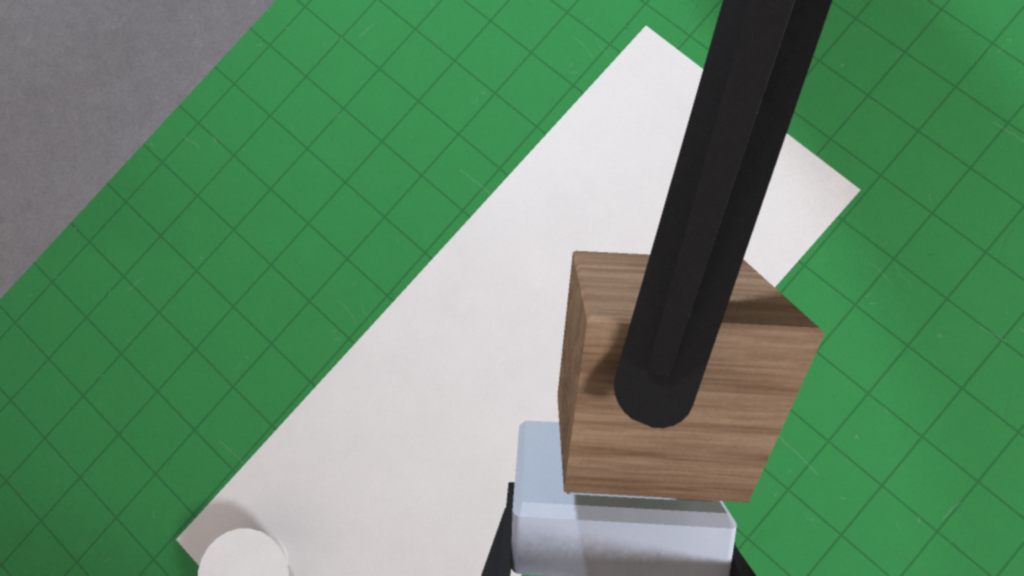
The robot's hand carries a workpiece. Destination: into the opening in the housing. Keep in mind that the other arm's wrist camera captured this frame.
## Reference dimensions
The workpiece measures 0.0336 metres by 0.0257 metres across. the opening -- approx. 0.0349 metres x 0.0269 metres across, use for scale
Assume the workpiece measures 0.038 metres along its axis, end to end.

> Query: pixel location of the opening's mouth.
x=627, y=464

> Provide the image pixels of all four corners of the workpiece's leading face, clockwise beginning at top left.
x=559, y=399, x=697, y=406, x=742, y=501, x=566, y=491

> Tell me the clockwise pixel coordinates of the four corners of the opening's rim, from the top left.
x=560, y=435, x=675, y=441, x=712, y=501, x=567, y=494

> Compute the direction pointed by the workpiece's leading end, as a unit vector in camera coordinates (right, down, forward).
[-0.04, 0.89, 0.46]

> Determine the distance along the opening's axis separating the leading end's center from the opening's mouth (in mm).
19.8 mm

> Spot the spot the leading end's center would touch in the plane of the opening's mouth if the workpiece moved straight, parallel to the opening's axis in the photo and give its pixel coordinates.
x=632, y=526

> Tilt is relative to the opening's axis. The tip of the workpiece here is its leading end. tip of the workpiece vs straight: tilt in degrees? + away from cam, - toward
+16°

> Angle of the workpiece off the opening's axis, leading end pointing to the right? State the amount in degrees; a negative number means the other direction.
-6

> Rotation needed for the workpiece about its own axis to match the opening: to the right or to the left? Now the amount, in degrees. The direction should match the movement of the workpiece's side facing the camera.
left, 1°

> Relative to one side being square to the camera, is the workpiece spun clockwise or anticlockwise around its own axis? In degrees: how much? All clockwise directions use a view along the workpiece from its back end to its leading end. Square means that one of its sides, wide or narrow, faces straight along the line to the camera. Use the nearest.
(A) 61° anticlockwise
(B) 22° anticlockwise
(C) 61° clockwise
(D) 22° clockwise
B

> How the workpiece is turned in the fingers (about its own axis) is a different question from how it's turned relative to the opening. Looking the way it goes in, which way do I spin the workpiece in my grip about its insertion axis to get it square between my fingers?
Clockwise

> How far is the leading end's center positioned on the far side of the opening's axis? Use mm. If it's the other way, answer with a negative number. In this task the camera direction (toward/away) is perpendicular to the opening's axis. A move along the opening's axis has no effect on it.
-23.3

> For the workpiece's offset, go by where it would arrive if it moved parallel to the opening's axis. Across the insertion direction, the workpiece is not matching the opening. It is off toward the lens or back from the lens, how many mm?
Toward the lens, 23.3 mm.

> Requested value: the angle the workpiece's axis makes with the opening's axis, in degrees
17°
